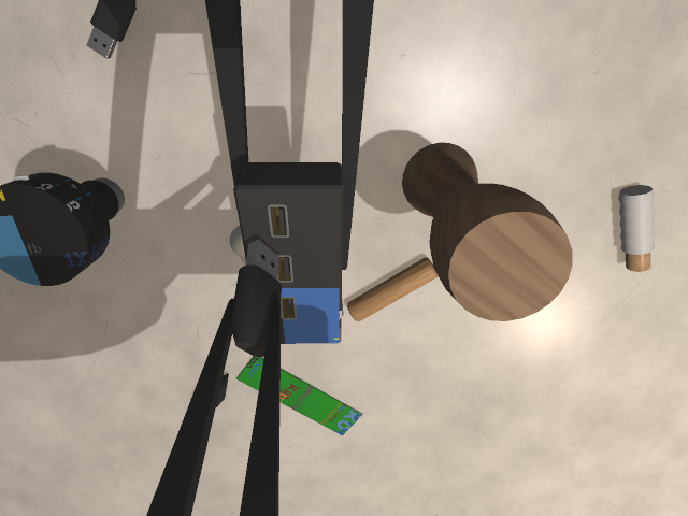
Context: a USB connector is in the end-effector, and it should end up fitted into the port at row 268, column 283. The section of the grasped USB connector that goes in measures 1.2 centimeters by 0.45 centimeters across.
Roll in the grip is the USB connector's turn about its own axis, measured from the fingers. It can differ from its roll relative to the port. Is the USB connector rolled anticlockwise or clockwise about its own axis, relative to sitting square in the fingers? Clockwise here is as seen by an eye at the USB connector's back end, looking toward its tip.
anticlockwise
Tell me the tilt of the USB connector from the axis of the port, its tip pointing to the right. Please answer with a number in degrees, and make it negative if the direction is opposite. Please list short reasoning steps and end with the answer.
Tip at (264,250)
30 mm back along its center line: (255,325)
If it were straight, that would be at (252,314)
The difference has a component of 4.5 px to the right
At about 3.3 px/mm, that's 4.5 / 3.3 = 1.4 mm
Its back end leans asin(1.4 / 30) = 3° that way, so its tip points to the left
Answer: -3
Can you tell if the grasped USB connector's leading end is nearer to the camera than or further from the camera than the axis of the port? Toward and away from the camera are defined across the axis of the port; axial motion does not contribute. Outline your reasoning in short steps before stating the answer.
Tip at (264,250), port at (283,268)
Gap along the axis ≈ 3.3 mm
Pushed straight in, it lands at (265,244)
Its miss has a component of 21.6 px nearer to the camera
Scale that way ≈ 2.01 px/mm
Offset = 21.6 / 2.01 = 10.7 mm
Answer: nearer
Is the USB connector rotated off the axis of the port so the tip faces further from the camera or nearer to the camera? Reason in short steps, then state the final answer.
If it were straight, the USB connector would be seen about 41° from end-on
It's seen about 53° from end-on
Its back end leans 53 - 41 = 12° further from the camera, so its tip points nearer to the camera
Answer: nearer
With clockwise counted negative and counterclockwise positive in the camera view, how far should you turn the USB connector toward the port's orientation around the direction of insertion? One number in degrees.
-32°
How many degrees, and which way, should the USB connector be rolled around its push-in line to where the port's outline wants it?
32° clockwise.
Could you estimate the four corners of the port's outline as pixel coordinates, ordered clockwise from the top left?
(275,256), (289,256), (291,280), (278,280)
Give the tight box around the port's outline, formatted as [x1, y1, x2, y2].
[275, 256, 291, 280]
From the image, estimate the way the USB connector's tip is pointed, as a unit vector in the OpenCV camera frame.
[-0.01, -0.79, 0.61]
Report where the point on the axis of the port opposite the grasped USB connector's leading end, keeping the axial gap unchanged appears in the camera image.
(283,274)
